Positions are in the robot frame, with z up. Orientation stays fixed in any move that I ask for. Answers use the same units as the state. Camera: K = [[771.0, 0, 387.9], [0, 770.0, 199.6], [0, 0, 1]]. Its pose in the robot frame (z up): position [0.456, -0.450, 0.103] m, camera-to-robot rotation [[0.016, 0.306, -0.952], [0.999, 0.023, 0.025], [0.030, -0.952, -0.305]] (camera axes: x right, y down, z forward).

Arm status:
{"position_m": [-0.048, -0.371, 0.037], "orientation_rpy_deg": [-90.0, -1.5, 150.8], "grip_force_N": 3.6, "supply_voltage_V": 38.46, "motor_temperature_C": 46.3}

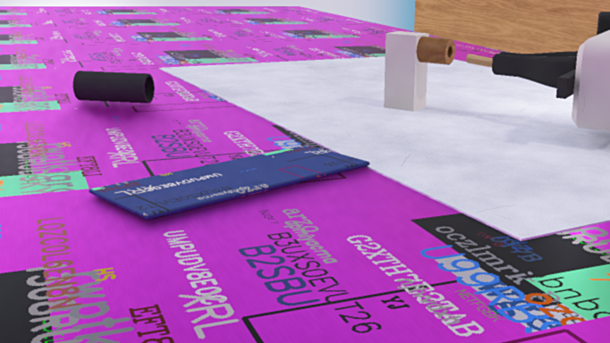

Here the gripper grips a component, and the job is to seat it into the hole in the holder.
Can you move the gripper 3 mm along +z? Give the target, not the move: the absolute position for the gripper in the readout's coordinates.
[-0.048, -0.371, 0.040]
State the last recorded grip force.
3.6 N
